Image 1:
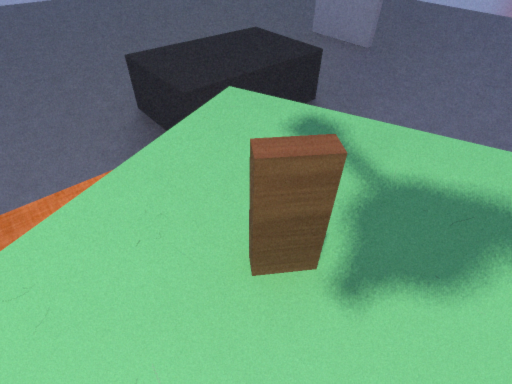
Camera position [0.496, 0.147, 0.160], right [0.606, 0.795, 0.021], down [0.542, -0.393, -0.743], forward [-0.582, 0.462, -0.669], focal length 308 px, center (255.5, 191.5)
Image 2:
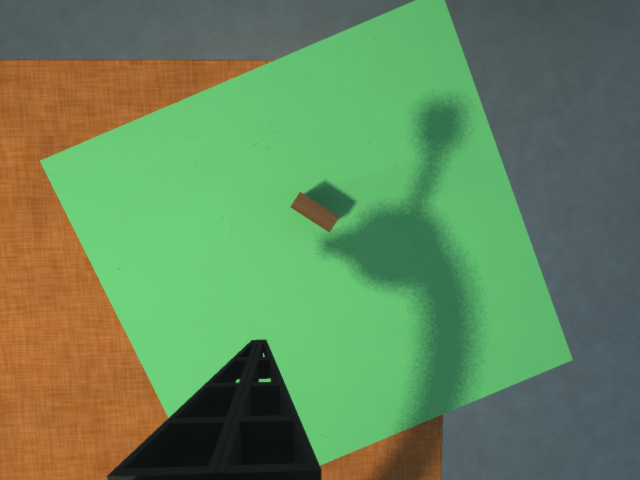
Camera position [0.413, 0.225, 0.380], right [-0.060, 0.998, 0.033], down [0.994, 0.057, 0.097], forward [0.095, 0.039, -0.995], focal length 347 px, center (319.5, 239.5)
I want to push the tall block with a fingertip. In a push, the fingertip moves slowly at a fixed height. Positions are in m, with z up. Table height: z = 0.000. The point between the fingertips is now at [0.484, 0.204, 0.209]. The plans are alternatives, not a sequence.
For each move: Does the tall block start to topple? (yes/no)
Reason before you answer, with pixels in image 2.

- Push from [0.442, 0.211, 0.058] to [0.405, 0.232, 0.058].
Center of mass: [314, 211]
Path: [291, 236] to [316, 198]
The push is 0.058 m up, and the edge of the base is 0.008 m past the center of mass.
Tipping takes table friction over about 0.1, and most tables have more.
Answer: yes

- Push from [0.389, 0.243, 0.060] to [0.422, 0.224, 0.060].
Center of mass: [314, 211]
Path: [329, 180] to [306, 215]
The push is 0.060 m up, and the edge of the base is 0.008 m past the center of mass.
Tipping takes table friction over about 0.1, and most tables have more.
Answer: yes
